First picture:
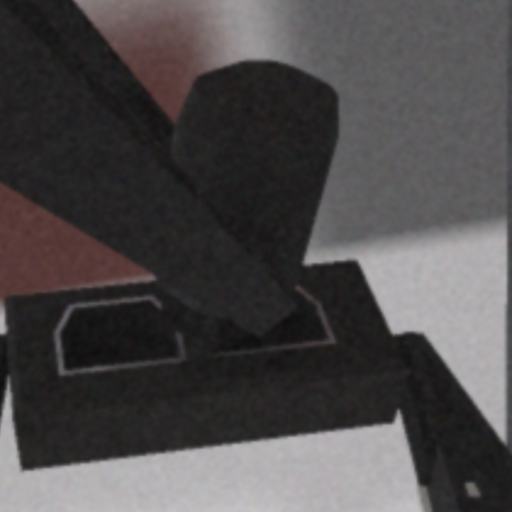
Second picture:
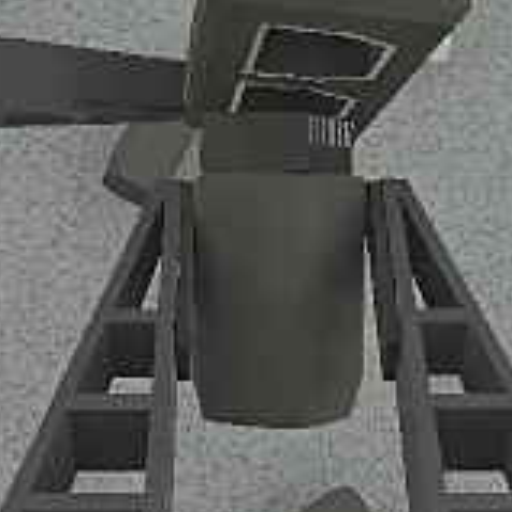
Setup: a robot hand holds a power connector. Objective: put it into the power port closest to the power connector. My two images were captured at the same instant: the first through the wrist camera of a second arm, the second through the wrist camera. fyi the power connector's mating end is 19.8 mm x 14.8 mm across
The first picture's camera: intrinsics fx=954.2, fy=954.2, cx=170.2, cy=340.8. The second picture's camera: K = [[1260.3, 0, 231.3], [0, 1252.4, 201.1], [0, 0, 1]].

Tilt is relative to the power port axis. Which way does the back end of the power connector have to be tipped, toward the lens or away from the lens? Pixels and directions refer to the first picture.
Toward the lens
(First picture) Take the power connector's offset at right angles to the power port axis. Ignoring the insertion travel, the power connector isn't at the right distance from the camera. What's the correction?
Move it farther from the camera.
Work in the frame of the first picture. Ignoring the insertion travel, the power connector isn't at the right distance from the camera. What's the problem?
It's too close to the camera.
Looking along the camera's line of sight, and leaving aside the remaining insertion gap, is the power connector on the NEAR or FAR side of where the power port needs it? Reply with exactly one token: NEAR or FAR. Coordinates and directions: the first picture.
NEAR
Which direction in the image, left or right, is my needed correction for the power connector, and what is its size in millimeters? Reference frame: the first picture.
Right, 8.1 mm
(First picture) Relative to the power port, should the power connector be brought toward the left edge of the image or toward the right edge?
It should be brought toward the right edge.
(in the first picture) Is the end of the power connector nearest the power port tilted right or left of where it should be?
left
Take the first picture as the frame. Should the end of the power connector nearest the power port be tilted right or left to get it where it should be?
right
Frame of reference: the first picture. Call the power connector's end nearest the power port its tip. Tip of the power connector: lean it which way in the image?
Right
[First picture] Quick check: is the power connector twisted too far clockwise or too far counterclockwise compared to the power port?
counterclockwise
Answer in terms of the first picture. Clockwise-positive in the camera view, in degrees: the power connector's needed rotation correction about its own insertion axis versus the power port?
36°
